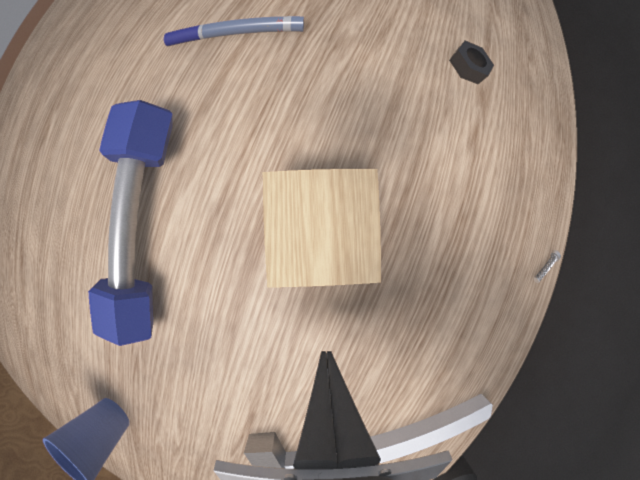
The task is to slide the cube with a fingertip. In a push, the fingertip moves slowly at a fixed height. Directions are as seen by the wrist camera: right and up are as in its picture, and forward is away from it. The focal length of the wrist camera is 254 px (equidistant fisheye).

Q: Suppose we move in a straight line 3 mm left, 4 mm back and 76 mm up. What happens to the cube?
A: It slides along with almost no turn.

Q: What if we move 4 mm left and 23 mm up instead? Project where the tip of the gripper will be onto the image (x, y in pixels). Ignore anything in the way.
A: (319, 321)

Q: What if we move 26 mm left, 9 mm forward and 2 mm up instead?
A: (286, 346)

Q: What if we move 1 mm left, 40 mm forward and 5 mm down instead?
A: (323, 339)

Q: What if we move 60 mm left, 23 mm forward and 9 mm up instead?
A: (242, 327)
